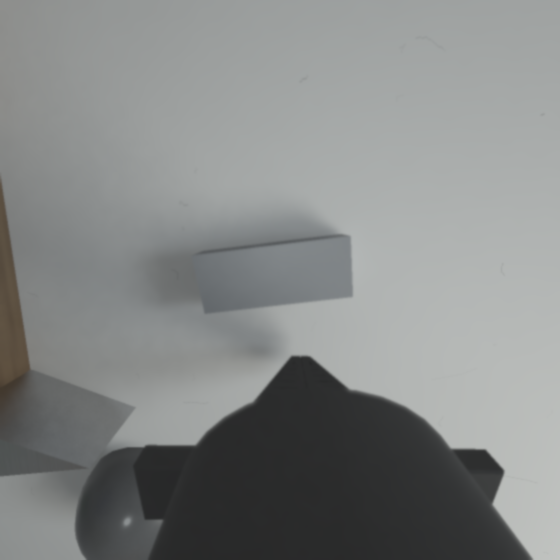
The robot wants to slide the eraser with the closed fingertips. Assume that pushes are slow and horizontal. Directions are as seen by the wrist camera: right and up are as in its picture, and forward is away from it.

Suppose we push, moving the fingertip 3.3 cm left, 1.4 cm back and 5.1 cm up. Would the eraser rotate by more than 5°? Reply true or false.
true

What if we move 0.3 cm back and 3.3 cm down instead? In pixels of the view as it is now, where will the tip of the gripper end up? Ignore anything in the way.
(300, 445)

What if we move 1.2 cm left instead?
(273, 368)

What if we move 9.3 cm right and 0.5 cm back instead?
(515, 372)
